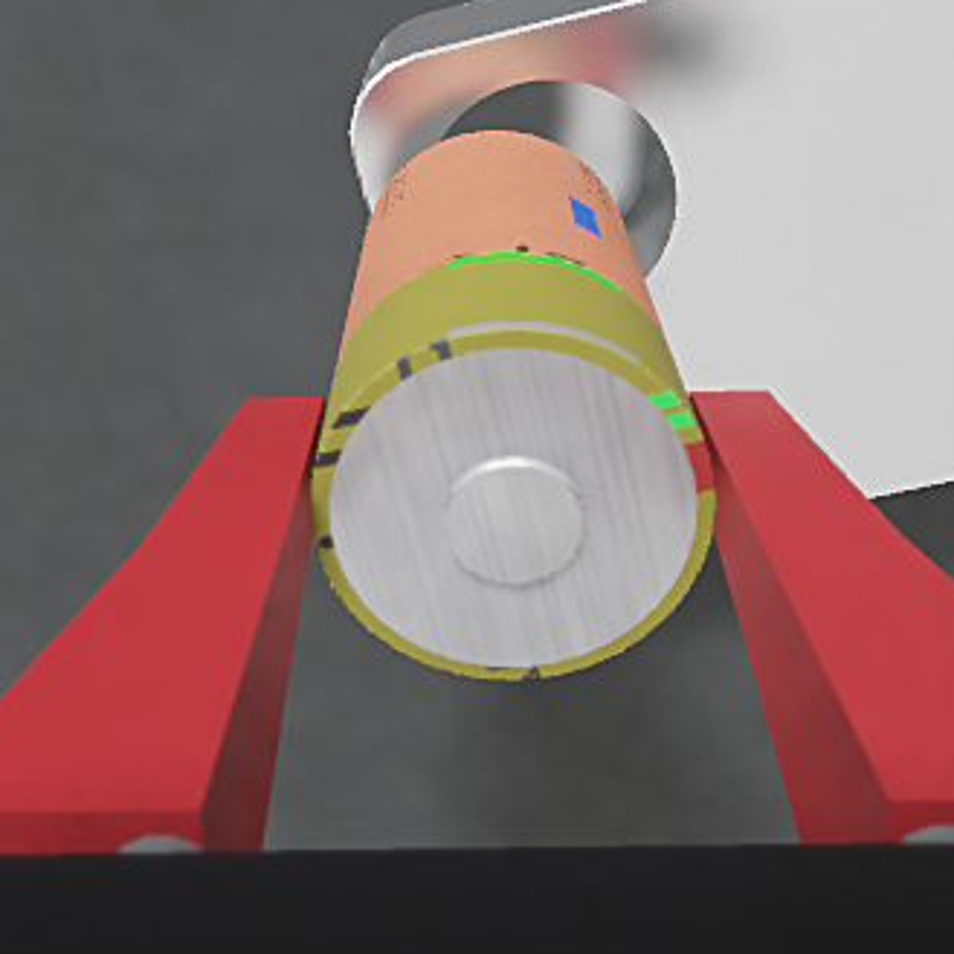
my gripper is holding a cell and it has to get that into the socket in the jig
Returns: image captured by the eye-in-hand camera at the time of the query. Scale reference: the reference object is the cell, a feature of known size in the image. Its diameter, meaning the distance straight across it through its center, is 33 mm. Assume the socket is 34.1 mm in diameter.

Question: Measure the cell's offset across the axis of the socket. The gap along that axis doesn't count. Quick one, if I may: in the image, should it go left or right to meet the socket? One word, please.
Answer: right
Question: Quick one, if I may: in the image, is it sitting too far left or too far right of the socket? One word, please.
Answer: left
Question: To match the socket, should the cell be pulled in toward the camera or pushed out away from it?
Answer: Pulled in
